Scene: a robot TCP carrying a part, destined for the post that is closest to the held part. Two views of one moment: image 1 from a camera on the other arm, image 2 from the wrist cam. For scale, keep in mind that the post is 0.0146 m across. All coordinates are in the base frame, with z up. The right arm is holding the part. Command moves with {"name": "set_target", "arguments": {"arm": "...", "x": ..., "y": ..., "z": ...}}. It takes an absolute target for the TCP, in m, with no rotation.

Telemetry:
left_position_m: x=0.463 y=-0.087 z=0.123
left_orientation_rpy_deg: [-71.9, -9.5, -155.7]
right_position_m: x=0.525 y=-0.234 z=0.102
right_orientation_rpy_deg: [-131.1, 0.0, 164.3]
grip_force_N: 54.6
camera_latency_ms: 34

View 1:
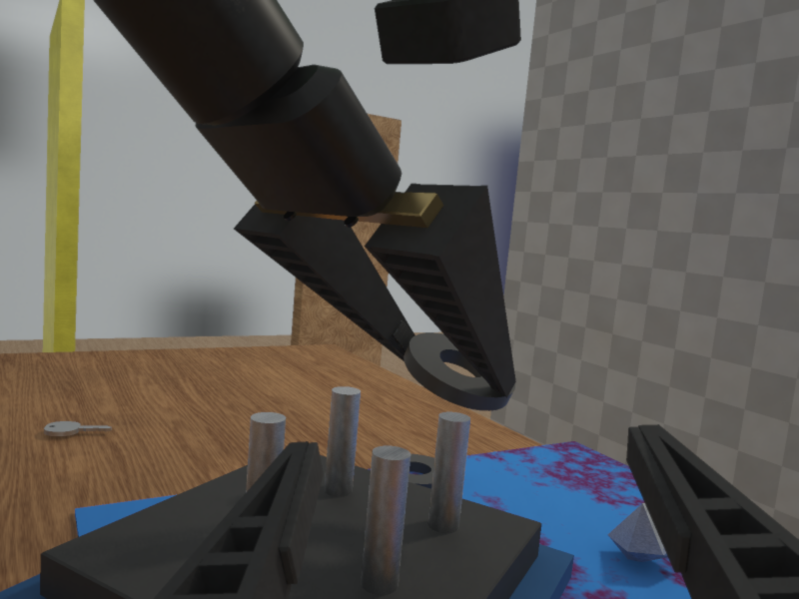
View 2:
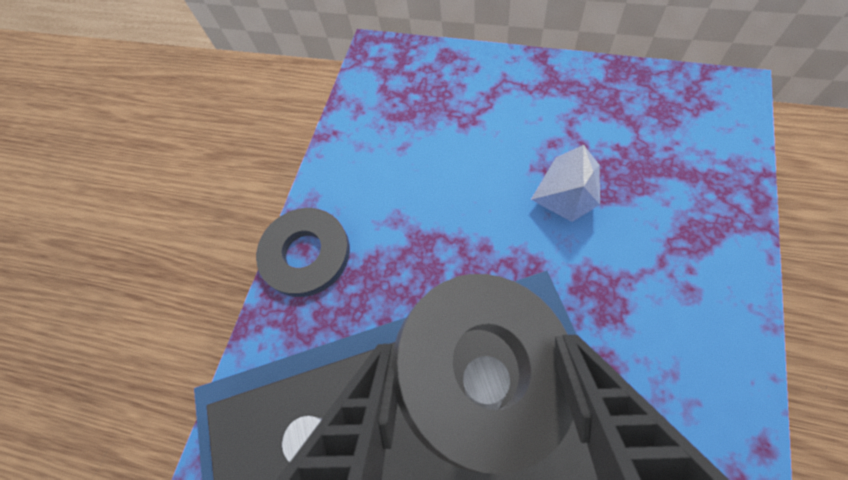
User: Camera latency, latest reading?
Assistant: 34 ms
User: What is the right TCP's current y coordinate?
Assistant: -0.234 m
